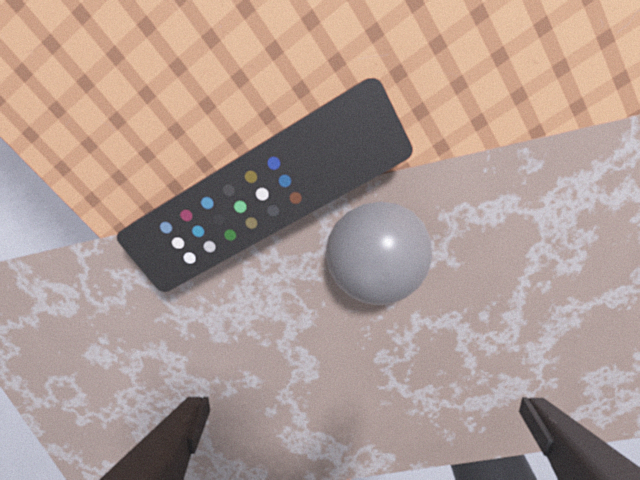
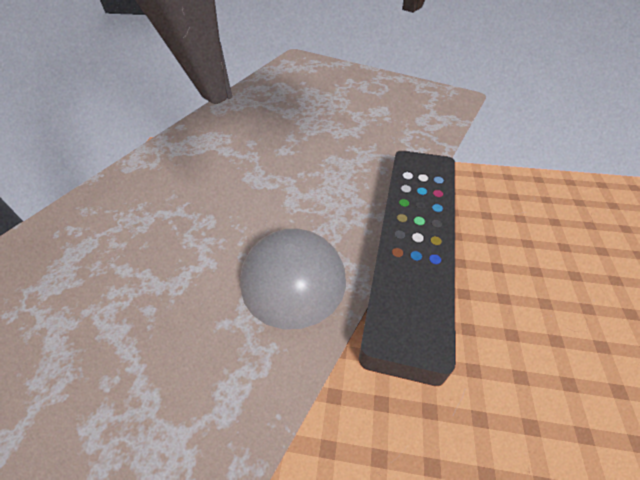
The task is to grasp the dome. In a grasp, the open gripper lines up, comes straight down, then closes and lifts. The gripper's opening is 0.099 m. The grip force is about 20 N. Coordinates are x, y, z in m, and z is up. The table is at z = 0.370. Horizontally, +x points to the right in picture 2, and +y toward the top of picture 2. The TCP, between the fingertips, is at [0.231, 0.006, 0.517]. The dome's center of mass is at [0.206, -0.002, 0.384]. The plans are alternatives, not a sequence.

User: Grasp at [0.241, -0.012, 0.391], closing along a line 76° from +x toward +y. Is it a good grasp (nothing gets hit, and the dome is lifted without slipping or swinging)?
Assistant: No.

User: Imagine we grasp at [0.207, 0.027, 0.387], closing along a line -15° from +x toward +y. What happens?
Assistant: A finger catches its edge, and pushes it aside.

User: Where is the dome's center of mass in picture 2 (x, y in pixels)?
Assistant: [292, 269]
